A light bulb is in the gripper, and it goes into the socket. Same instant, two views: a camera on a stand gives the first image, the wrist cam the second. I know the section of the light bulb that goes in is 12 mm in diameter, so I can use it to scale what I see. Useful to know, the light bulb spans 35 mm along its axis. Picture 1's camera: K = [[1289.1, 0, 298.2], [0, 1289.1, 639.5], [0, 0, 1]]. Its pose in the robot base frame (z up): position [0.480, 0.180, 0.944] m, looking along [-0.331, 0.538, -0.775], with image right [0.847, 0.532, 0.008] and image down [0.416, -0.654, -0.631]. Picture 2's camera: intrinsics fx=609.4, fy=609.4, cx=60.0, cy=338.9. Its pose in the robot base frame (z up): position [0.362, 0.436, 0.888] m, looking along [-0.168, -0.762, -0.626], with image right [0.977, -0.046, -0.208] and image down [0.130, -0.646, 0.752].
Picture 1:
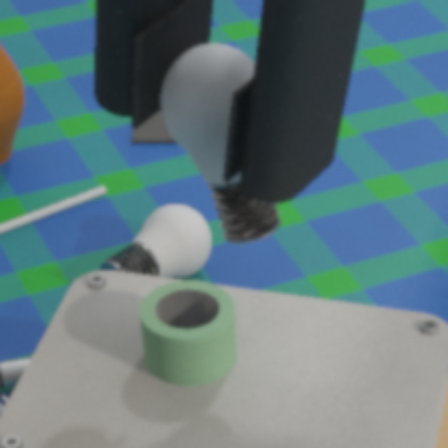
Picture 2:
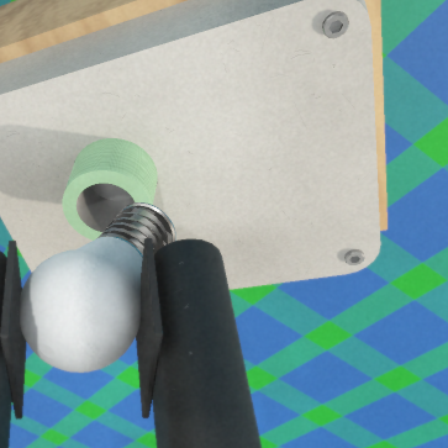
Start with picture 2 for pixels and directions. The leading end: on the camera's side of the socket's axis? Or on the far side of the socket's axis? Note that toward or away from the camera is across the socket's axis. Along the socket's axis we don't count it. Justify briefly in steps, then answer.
Picture 2: leading end at [147, 228], socket at [106, 209]
Picture 1: leading end at [253, 231], socket at [187, 308]
Let g be the gap along the axis, d the offset away from picture 2's camera, and s the offset to the right in picture 2
s ≈ 9.0 mm
In picture 2 it looks 1.6 mm out along the axis: 0.62 g + 0.78 d - 0.04 s = 1.6
In picture 1 it looks 13.9 mm out along the axis: 0.81 g - 0.41 d - 0.42 s = 13.9
Solving: g = 16.5 mm, d = -10.6 mm
Answer: Camera's side
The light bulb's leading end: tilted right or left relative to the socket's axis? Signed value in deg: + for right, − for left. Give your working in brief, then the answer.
Leading end at [147, 228]
30 mm back along its center line: [62, 331]
If it were straight, that would be at [125, 353]
The difference has a component of 65.7 px left
At about 6.44 px/mm, that's 65.7 / 6.44 = 10.2 mm
Its back end leans asin(10.2 / 30) = 20° that way, so its leading end points right
Answer: 20
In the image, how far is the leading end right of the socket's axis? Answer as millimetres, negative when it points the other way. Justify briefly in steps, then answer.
Leading end at [147, 228], socket at [106, 209]
Gap along the axis ≈ 16.5 mm
Pushed straight in, it lands at [157, 176]
Its miss has a component of 43.0 px right
Scale that way ≈ 4.8 px/mm
Offset = 43.0 / 4.8 = 9.0 mm
Answer: 9.0
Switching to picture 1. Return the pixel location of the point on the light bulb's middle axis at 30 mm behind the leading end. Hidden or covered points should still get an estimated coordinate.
[206, 74]
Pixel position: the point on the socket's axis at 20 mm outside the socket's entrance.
[181, 222]
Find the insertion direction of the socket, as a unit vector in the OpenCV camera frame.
[-0.01, 0.63, 0.78]
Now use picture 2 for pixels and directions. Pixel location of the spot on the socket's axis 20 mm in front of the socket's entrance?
[89, 272]
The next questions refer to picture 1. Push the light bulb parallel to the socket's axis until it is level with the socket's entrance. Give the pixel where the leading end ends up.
[255, 302]
